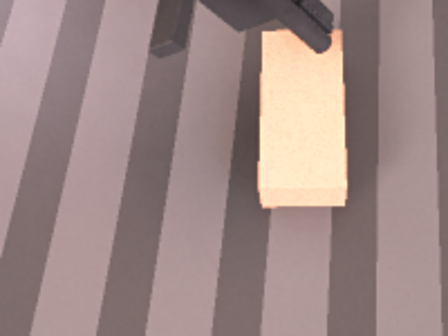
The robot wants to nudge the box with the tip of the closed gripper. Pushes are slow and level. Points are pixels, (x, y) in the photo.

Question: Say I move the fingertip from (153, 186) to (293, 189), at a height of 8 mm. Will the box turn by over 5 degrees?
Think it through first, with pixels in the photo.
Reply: In the photo, it goes mostly right.
The center of mass is at (302, 116).
The push's line passes below the center of mass.
Pushing right, below the center of mass, turns it counterclockwise.
Answer: Yes.
